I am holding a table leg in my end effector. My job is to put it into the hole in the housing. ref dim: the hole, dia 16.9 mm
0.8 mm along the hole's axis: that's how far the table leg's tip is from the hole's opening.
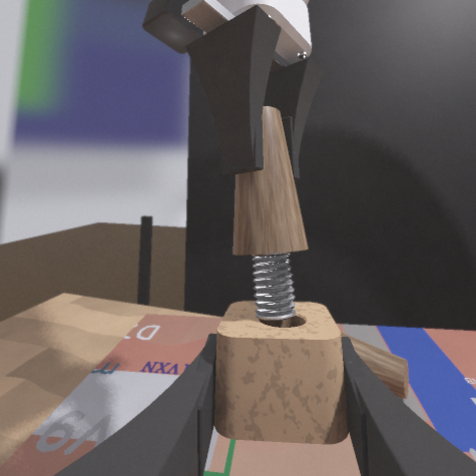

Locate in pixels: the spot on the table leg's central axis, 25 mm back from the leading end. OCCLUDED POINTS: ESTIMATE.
[269, 244]
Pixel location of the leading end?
[275, 315]
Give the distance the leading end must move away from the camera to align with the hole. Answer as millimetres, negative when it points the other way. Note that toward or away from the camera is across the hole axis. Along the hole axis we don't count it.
-1
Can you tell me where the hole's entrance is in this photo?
[282, 319]
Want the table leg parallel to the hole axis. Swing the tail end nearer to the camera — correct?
Yes
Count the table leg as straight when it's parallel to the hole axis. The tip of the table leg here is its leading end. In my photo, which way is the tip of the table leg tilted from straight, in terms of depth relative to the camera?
Toward the camera
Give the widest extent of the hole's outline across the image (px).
46
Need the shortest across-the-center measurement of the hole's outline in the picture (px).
15
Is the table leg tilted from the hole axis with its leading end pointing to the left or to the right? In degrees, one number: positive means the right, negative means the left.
4
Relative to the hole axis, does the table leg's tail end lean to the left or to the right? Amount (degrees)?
4° left
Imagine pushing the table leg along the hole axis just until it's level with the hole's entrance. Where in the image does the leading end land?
[275, 317]
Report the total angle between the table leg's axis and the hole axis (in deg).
5
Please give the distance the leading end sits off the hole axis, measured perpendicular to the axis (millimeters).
3
